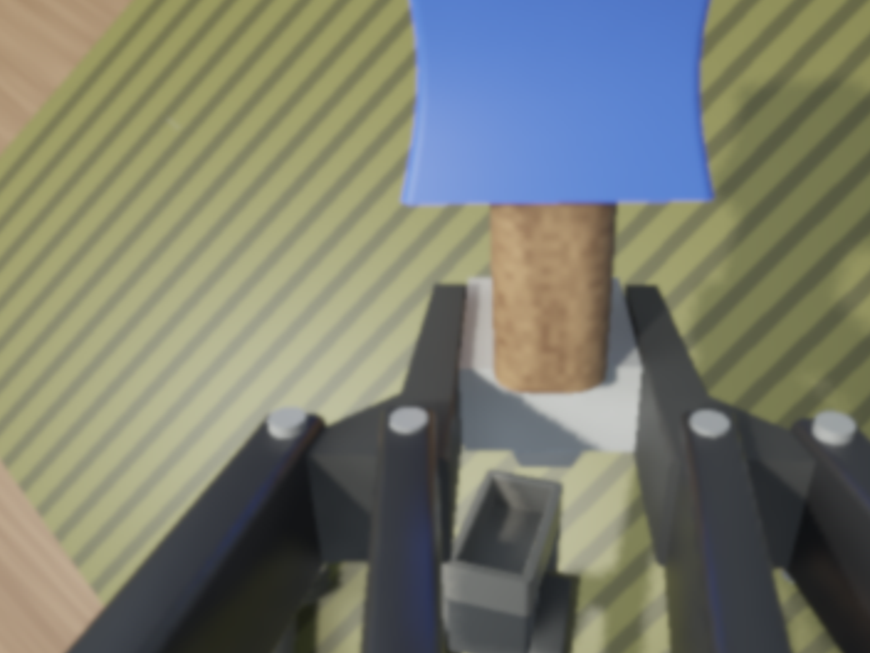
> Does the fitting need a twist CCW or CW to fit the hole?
It needs a 15° twist CW.
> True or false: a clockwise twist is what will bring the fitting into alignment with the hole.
True
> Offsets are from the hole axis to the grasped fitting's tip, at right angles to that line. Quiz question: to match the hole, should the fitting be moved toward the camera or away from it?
Away from it
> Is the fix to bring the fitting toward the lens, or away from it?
Away from the lens, 4.2 mm.
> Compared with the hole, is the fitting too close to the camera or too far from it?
Too close
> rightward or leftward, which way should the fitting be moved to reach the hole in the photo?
leftward
